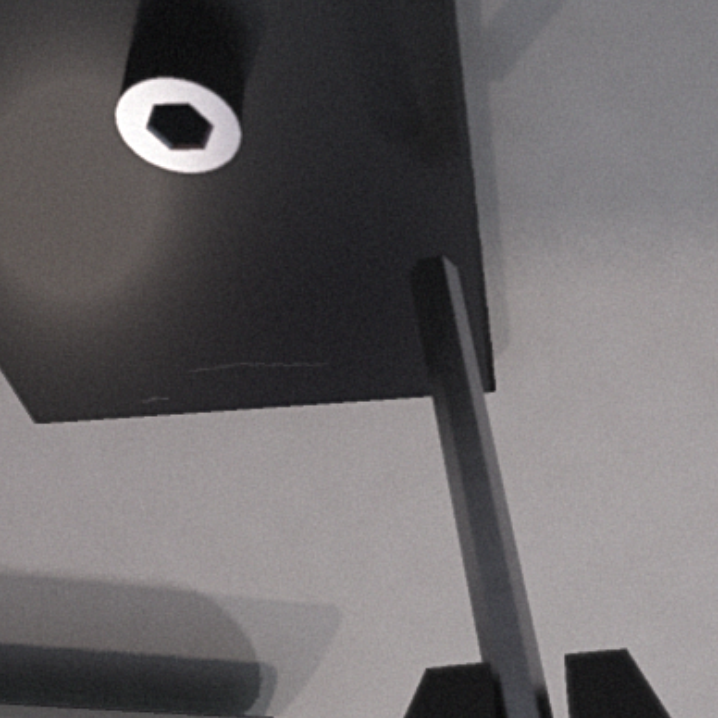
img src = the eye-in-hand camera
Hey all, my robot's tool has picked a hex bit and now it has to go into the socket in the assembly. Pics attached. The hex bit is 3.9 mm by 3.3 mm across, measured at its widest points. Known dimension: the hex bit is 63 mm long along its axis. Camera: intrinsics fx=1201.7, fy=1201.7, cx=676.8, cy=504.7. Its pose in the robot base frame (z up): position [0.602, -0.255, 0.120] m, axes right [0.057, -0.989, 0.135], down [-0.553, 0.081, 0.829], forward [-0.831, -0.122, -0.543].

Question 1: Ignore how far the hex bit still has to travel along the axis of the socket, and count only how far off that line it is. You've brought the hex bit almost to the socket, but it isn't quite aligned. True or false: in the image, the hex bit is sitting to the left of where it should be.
False
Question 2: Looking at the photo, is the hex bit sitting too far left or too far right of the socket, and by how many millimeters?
Too far right, 18.6 mm
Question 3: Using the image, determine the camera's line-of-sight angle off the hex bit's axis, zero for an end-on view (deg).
48°
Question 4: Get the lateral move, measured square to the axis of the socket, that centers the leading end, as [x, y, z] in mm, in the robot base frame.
[13.5, 16.1, 0.0]
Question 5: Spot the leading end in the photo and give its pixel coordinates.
(432, 269)
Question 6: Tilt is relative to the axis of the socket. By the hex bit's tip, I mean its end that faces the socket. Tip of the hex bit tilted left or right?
Left
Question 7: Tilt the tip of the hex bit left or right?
Right
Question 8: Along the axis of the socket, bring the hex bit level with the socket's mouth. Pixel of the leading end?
(431, 253)
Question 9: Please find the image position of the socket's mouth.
(179, 127)
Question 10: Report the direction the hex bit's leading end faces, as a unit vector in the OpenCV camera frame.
[-0.25, -0.84, 0.48]
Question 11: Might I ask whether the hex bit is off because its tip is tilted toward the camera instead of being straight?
Yes
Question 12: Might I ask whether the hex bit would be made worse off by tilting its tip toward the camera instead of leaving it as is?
Yes
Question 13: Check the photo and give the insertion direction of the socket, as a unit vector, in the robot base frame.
[0.00, 0.00, -1.00]
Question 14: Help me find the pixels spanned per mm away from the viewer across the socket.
11.4
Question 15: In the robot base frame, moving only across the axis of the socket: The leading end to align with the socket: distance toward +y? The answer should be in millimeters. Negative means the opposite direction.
16.1
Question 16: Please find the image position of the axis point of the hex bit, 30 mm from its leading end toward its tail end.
(498, 594)
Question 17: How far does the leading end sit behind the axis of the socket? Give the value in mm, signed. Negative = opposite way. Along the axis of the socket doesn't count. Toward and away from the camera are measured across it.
9.8
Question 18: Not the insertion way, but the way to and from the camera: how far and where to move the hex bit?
9.8 mm closer to the camera
